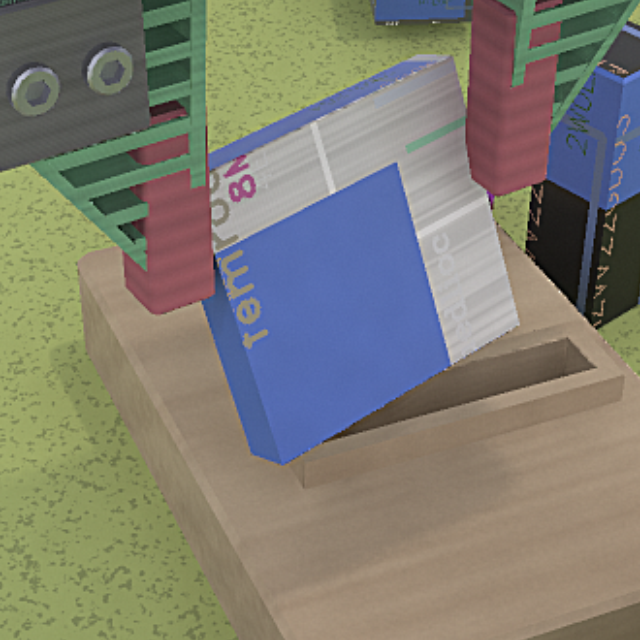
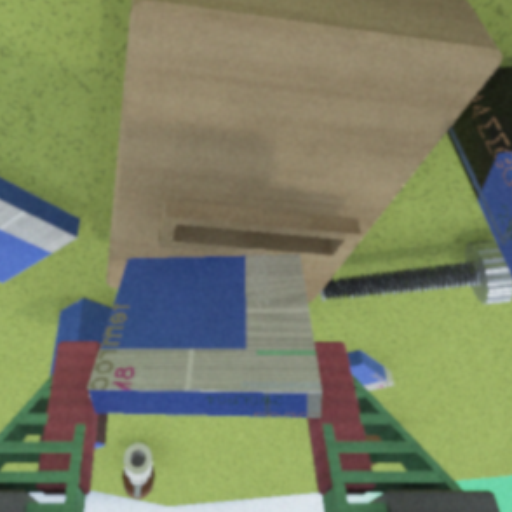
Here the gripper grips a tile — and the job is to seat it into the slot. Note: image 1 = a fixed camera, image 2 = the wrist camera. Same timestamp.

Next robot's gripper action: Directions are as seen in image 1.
Swing the tile's tail end 17 deg right and 14 deg to the near side, pivoting on its leading end. Roll it 16 deg clockwise, as seen from its tail end. Shift the tile 7.5 mm right and 8.3 mm to the far side. Then push it straight in.

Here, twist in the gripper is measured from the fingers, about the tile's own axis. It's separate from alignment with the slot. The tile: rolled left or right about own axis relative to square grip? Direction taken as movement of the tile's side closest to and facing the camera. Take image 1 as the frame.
Right
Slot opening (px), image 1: (447, 387)
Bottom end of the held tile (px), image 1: (390, 388)
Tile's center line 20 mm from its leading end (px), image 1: (349, 246)
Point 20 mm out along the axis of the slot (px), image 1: (456, 265)
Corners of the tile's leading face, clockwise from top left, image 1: (252, 455), (485, 318), (520, 325), (283, 466)
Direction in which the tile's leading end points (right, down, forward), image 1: [0.27, 0.87, 0.40]
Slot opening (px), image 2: (257, 241)
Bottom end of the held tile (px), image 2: (213, 267)
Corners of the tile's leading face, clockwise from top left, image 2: (128, 257), (300, 253), (300, 276), (132, 279)
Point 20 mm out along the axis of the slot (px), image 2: (266, 319)
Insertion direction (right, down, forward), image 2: [0.00, -0.77, 0.64]
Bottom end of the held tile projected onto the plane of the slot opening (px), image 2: (212, 245)
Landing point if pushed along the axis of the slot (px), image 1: (388, 424)
